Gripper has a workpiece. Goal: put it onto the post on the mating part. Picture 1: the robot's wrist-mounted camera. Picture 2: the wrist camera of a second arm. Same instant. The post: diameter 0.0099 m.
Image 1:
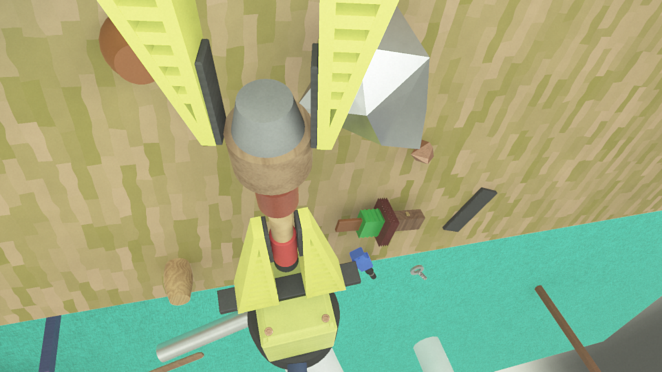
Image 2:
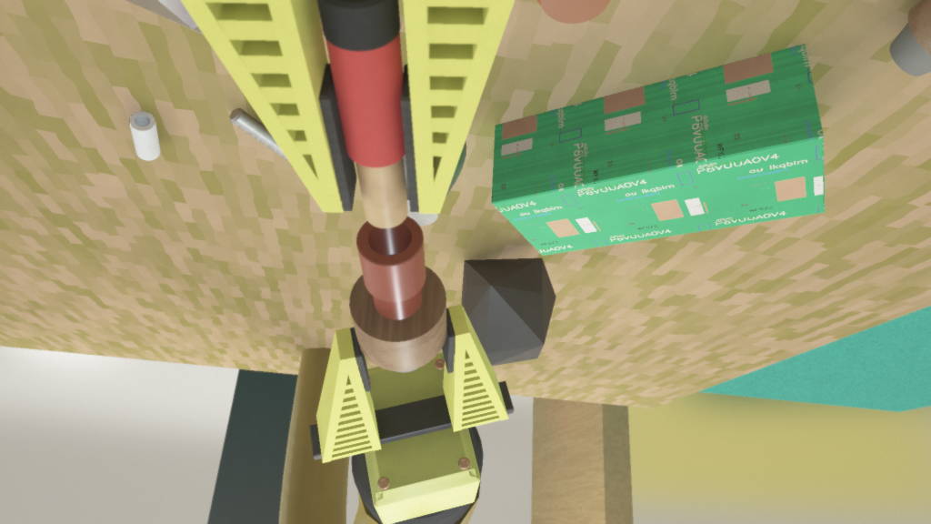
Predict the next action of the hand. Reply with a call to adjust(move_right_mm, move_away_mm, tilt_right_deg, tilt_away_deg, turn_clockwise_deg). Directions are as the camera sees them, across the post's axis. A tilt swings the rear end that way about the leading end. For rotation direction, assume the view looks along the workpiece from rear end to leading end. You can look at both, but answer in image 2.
adjust(0.0, -0.3, 0, 0, 0)
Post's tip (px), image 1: (279, 212)
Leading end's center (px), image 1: (278, 200)
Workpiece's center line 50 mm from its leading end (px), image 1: (267, 120)
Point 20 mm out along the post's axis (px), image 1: (276, 188)
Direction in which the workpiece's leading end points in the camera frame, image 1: [-0.04, 0.51, 0.86]
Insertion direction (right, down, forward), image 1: [-0.04, 0.50, 0.86]
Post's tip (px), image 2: (386, 211)
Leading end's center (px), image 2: (389, 237)
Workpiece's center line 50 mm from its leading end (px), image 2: (402, 335)
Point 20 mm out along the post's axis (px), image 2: (393, 261)
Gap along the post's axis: 10.4 mm
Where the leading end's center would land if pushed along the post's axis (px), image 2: (386, 210)
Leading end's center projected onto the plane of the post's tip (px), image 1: (279, 212)
